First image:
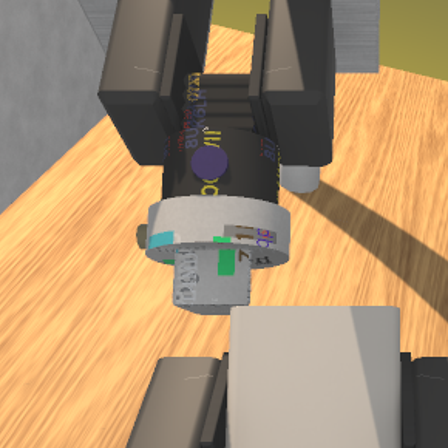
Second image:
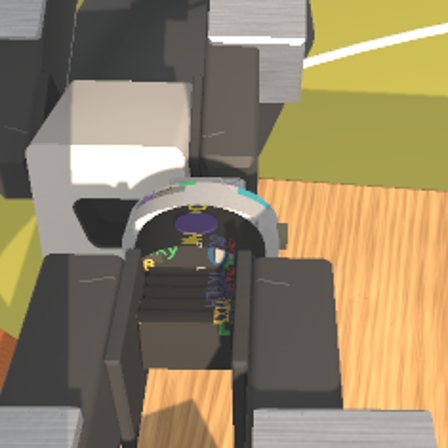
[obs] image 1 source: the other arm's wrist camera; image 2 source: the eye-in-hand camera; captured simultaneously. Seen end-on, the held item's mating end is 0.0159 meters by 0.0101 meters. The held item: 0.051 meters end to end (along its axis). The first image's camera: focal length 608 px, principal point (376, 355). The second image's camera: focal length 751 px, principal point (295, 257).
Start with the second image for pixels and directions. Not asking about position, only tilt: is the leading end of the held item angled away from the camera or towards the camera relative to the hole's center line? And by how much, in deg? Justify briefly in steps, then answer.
Leading end at (208, 197)
50 mm back along its center line: (187, 341)
If it were straight, that would be at (187, 341)
The difference has a component of 0.0 px towards the camera
At about 4.88 px/mm, that's 0.0 / 4.88 = 0.0 mm
Its tail end leans asin(0.0 / 50) = 0° that way
So: 0 deg

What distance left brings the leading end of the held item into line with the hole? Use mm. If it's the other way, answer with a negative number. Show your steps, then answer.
Leading end at (208, 197), hole at (117, 224)
Gap along the axis ≈ 1.8 mm
Pushed straight in, it lands at (209, 193)
Its miss has a component of 81.4 px right
Scale that way ≈ 4.58 px/mm
Offset = 81.4 / 4.58 = 17.8 mm
So: 17.8

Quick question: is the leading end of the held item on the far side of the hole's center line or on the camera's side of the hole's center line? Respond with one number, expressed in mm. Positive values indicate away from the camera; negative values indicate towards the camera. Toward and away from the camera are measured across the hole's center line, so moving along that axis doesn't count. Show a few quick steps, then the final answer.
The second image: leading end at (208, 197), hole at (117, 224)
The first image: leading end at (216, 309), hole at (317, 326)
Let g be the gap along the axis, d the offset away from the second image's camera, and s the offset to the right in the second image
s ≈ 17.8 mm
In the second image it looks -11.9 mm out along the axis: 0.52 g + 0.85 d - 0.08 s = -11.9
In the first image it looks 3.0 mm out along the axis: 0.98 g - 0.19 d - 0.07 s = 3.0
Solving: g = 1.7 mm, d = -13.4 mm
So: -13.4
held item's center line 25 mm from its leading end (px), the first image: (220, 197)
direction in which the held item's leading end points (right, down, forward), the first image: [0.00, 0.99, -0.16]
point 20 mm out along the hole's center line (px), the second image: (100, 273)
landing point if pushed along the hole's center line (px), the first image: (215, 318)
